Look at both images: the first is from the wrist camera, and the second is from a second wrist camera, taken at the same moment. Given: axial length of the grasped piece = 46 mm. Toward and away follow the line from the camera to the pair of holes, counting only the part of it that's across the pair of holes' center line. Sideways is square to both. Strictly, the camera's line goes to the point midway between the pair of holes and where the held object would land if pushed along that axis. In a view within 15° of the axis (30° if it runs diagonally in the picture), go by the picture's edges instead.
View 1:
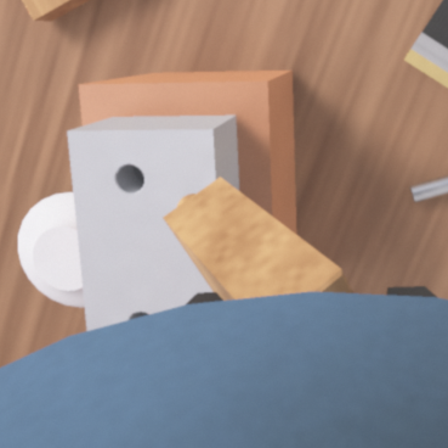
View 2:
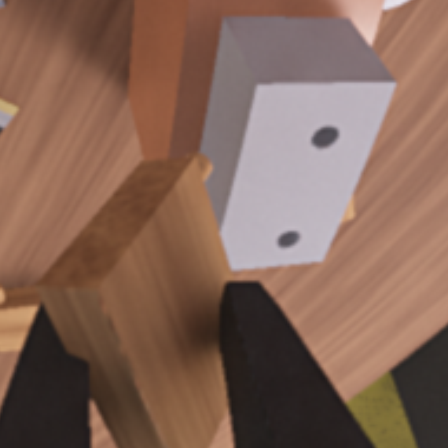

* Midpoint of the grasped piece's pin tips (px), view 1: [229, 269]
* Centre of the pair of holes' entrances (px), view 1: [136, 254]
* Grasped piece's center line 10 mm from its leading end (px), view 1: [252, 292]
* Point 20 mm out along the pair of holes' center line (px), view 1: [95, 293]
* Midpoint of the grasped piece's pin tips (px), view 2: [221, 231]
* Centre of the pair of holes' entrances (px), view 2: [305, 192]
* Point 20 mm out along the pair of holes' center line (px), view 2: [336, 265]
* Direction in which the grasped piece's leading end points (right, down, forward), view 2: [0.50, -0.50, 0.70]
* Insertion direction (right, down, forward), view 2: [-0.08, -0.69, 0.72]
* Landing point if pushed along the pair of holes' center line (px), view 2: [211, 200]
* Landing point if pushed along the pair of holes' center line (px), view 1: [238, 253]

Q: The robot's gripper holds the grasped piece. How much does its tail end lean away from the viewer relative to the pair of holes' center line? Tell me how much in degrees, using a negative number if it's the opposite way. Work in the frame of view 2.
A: -24

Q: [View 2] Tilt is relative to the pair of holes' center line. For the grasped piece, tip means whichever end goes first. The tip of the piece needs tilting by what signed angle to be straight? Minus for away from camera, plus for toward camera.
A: +24°

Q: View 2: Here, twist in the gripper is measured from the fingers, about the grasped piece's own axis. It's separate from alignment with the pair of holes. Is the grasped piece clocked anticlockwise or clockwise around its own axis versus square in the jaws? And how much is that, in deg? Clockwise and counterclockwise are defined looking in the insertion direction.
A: 24° anticlockwise

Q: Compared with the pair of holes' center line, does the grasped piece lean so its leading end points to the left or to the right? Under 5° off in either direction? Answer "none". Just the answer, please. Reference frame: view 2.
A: Right

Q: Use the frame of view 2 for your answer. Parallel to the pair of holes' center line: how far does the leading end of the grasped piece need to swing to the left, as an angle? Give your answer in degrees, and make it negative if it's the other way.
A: +27

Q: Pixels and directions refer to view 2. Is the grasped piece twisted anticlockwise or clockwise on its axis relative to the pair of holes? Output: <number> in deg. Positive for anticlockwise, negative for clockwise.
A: +27

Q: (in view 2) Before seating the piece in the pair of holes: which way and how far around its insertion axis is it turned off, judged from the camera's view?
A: counterclockwise 27°

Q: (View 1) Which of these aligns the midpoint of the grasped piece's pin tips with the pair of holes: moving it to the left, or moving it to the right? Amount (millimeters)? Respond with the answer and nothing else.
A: 21.6 mm left
